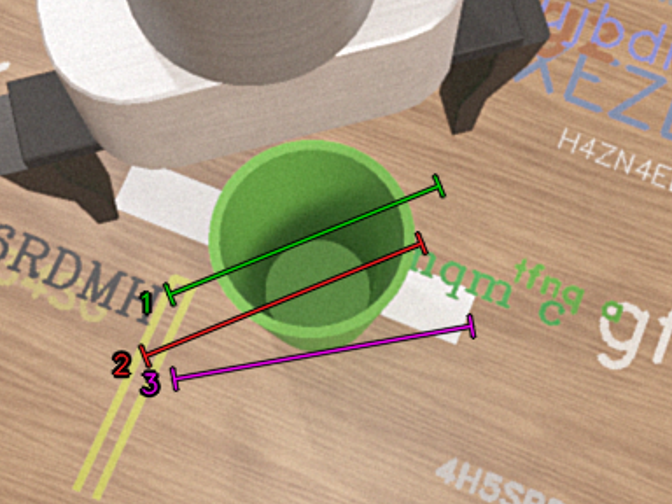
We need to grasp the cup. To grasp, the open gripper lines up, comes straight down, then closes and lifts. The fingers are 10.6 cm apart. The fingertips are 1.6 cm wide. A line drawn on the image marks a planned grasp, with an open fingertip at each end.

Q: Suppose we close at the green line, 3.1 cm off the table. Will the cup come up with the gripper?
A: Yes
